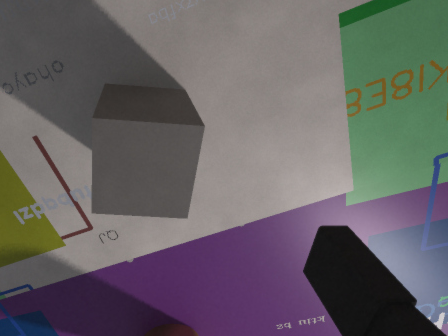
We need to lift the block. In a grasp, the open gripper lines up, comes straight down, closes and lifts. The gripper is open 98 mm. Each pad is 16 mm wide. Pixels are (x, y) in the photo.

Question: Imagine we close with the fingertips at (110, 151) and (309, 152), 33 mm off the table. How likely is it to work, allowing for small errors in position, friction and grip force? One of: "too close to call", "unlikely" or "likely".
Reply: unlikely
